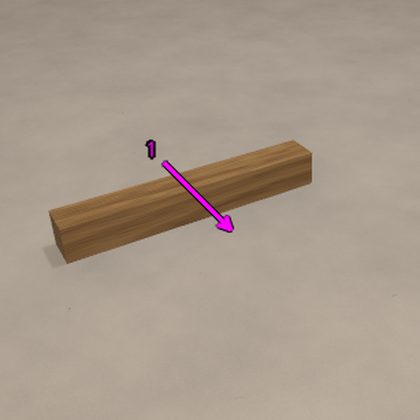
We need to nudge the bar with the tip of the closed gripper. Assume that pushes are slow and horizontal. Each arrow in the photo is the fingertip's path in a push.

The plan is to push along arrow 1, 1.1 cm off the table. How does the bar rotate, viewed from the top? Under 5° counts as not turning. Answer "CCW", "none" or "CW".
CW
